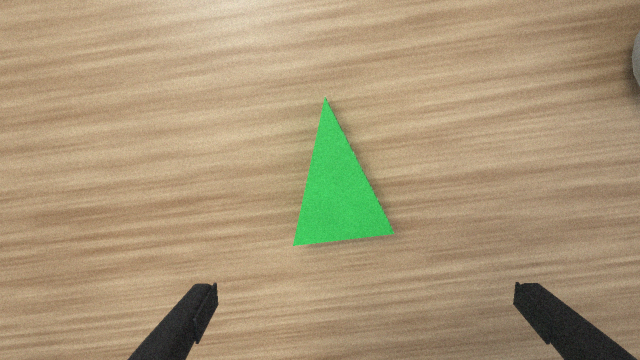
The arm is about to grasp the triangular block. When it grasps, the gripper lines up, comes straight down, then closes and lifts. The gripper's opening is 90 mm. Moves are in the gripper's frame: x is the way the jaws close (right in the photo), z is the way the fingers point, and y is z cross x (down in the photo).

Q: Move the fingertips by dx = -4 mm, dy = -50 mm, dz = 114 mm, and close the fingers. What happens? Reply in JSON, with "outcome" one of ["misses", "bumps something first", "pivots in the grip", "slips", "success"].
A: {"outcome": "success"}
